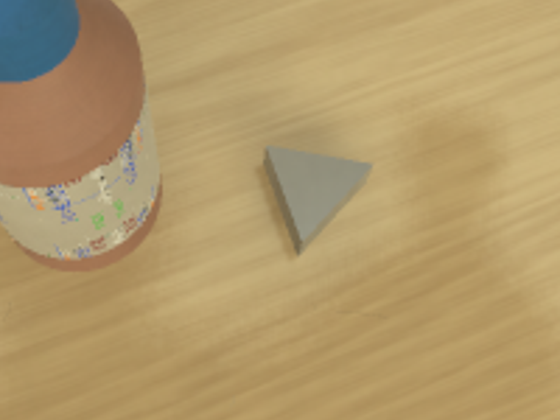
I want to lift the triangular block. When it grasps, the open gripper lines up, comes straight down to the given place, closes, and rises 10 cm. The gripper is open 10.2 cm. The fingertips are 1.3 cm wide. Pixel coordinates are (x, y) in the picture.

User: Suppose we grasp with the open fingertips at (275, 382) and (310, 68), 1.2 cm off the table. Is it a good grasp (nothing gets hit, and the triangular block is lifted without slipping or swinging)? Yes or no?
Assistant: Yes
